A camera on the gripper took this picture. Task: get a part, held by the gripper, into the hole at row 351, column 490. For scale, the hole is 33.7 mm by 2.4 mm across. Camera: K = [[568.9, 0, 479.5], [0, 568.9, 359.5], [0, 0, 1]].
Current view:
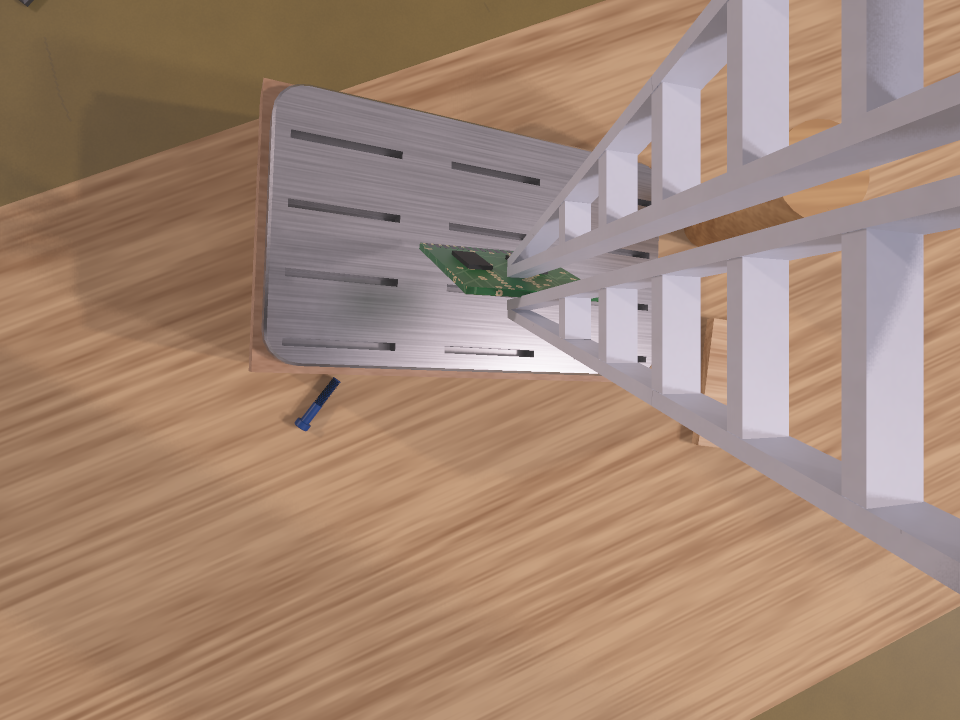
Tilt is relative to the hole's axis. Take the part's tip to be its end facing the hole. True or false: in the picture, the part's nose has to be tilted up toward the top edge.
False

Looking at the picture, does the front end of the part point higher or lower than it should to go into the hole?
higher

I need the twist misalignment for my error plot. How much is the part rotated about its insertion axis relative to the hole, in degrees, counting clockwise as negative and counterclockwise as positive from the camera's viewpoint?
2.2°

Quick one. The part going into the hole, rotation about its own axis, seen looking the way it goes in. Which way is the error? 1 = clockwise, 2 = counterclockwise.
2

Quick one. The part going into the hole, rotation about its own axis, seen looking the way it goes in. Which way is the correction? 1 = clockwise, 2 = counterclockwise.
1

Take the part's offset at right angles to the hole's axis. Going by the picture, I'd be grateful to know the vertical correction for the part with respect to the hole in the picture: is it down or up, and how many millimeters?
Down, 29.6 mm

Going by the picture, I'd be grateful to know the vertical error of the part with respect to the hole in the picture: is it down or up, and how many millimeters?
Up, 29.6 mm

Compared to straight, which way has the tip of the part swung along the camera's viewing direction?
Away from the camera

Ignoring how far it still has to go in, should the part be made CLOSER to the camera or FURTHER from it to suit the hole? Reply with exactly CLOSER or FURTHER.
FURTHER
